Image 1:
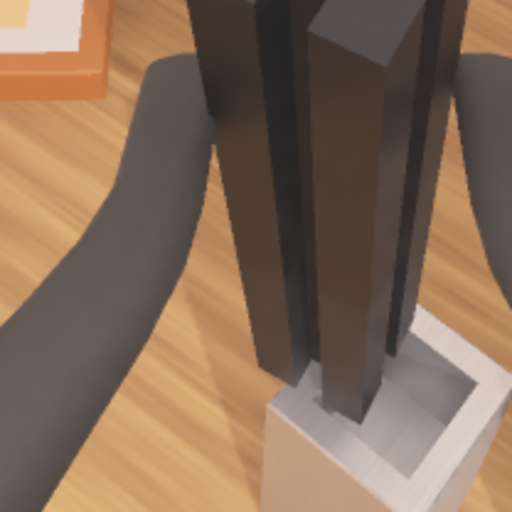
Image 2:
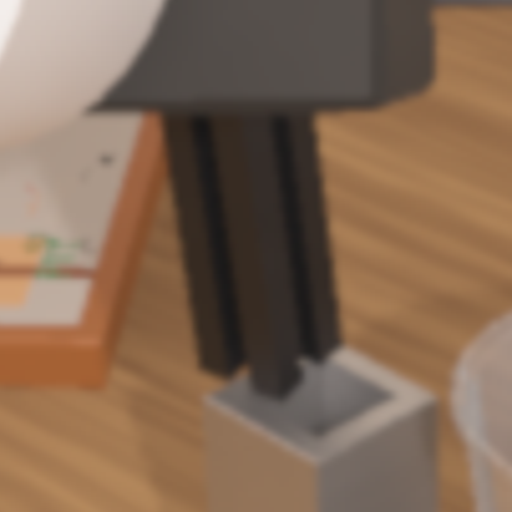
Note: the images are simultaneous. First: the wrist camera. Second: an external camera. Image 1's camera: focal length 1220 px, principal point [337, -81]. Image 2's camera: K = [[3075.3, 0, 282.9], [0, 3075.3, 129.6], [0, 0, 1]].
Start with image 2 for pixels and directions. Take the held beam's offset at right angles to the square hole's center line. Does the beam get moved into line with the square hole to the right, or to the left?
right
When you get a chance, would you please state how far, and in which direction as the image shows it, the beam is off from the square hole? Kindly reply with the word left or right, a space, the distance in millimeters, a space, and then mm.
left 6.8 mm
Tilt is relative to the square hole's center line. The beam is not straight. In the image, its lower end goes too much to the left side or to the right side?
right
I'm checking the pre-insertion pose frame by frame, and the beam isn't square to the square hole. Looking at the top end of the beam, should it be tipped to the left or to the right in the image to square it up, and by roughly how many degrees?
To the right, about 5°
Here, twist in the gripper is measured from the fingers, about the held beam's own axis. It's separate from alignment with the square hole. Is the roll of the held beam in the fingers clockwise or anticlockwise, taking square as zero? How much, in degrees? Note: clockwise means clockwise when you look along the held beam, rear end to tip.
29 deg clockwise
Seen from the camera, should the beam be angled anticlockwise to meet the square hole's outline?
No
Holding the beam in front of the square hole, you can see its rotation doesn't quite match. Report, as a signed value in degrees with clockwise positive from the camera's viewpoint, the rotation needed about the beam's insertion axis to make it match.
+10 degrees
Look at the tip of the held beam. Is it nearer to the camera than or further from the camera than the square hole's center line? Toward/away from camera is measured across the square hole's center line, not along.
Further
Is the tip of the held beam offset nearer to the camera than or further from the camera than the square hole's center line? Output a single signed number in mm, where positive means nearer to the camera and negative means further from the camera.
-6.4
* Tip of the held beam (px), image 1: [337, 343]
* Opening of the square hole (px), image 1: [395, 391]
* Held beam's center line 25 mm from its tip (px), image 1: [336, 281]
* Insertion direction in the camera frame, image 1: [-0.06, 0.66, 0.75]
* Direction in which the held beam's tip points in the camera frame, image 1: [0.00, 0.57, 0.82]
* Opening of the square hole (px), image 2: [320, 395]
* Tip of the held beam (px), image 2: [271, 358]
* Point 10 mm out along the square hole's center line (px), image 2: [319, 335]
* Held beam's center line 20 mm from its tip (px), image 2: [256, 245]
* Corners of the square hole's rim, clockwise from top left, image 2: [242, 395], [322, 354], [398, 395], [318, 438]
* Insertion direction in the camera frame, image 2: [0.03, 0.89, 0.46]
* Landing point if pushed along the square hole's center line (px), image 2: [272, 373]
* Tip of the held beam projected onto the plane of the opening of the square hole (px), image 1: [335, 351]
